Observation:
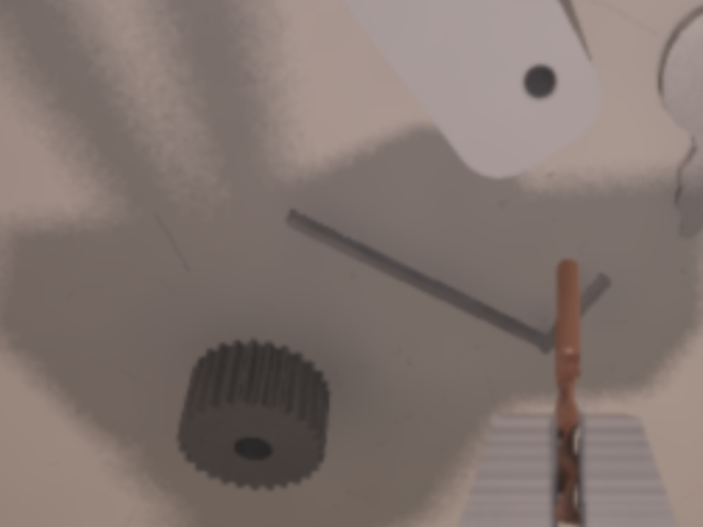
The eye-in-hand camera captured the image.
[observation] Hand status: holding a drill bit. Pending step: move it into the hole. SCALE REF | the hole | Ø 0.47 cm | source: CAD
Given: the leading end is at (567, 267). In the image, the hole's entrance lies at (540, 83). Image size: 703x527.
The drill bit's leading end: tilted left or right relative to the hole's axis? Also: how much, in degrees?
7° right
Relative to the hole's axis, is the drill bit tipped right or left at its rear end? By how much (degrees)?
7° left
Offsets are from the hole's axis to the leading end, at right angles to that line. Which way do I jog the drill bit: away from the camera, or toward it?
toward
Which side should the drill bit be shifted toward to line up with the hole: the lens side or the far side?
the lens side
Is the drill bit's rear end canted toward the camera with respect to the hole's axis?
Yes
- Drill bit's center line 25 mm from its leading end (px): (568, 361)
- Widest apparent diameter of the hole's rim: 33 px
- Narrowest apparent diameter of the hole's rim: 31 px
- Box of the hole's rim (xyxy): [524, 66, 556, 99]
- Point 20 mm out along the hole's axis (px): (557, 154)
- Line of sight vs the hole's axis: 25°
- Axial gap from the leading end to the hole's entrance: 7.3 mm
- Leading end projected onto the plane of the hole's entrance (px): (562, 242)
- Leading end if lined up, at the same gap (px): (546, 107)
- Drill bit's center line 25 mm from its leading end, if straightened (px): (590, 369)
